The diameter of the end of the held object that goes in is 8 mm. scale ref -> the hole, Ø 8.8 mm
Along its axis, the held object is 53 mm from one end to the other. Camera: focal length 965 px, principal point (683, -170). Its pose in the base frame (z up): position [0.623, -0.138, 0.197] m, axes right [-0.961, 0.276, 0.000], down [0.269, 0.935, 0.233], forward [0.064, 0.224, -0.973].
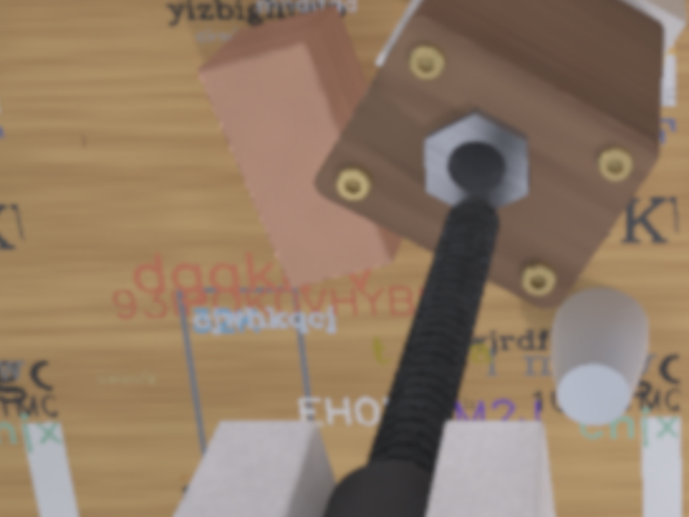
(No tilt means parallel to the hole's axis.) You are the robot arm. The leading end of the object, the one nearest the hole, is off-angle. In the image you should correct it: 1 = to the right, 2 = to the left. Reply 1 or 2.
1

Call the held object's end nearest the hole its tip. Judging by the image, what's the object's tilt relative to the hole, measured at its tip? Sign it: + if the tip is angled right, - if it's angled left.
-2°

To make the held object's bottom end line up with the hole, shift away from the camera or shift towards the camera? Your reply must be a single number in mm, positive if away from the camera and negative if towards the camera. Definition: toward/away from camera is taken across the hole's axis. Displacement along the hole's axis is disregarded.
-6

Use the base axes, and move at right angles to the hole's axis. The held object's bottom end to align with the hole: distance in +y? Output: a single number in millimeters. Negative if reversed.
-6

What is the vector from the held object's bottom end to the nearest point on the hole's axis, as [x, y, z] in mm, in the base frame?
[-1.9, -6.3, 0.0]

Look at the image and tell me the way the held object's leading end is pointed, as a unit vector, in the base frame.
[0.03, -0.01, -1.00]

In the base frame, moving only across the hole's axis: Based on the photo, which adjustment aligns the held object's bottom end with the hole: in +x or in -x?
-x

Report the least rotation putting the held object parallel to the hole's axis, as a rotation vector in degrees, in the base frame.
[1, 2, 0]
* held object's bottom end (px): (473, 220)
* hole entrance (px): (476, 167)
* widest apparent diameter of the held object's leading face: 53 px
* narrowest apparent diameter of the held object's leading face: 46 px
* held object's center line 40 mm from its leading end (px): (406, 457)
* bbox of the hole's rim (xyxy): [446, 140, 505, 193]
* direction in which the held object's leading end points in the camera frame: [-0.03, -0.23, 0.97]
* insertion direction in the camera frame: [0.00, -0.23, 0.97]
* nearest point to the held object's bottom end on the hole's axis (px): (471, 179)
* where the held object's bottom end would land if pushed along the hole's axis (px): (477, 206)
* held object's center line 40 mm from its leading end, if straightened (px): (393, 457)
